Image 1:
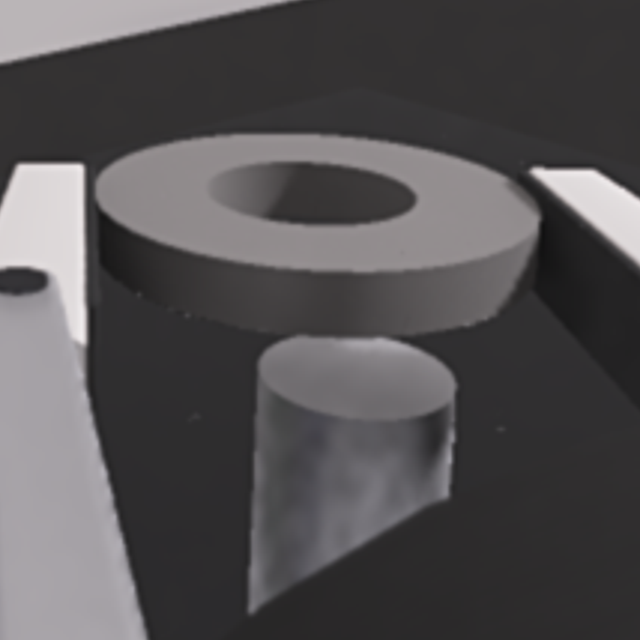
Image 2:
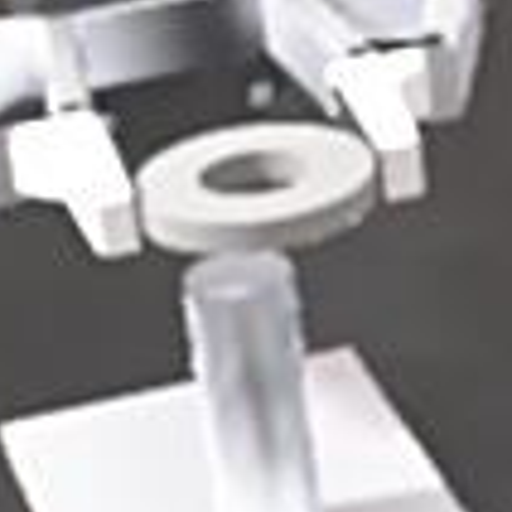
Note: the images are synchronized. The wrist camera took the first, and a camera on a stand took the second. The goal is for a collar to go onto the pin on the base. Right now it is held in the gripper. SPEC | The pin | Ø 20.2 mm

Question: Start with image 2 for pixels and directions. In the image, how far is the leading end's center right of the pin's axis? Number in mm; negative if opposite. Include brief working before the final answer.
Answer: Leading end at (257, 204), pin at (237, 273)
Gap along the axis ≈ 13.3 mm
Pushed straight on, it lands at (266, 269)
Its miss has a component of 29.4 px right
Scale that way ≈ 5.36 px/mm
Offset = 29.4 / 5.36 = 5.5 mm
Answer: 5.5

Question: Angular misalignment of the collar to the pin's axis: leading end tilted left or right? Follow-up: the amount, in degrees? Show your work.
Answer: Leading end at (257, 204)
10 mm back along its center line: (251, 154)
If it were straight, that would be at (251, 154)
The difference has a component of 0.5 px right
At about 5.46 px/mm, that's 0.5 / 5.46 = 0.1 mm
Its tail end leans asin(0.1 / 10) = 1° that way, so its leading end points left
Answer: left, 1 degree
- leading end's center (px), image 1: (308, 249)
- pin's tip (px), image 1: (355, 373)
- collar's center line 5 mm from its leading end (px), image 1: (309, 203)
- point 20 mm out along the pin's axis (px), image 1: (365, 190)
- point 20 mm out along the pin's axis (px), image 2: (224, 175)
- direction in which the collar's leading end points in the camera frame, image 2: [0.14, 0.86, 0.49]
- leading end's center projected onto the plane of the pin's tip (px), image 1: (302, 369)

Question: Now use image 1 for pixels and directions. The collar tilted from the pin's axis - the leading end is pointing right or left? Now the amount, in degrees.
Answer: 0 degrees
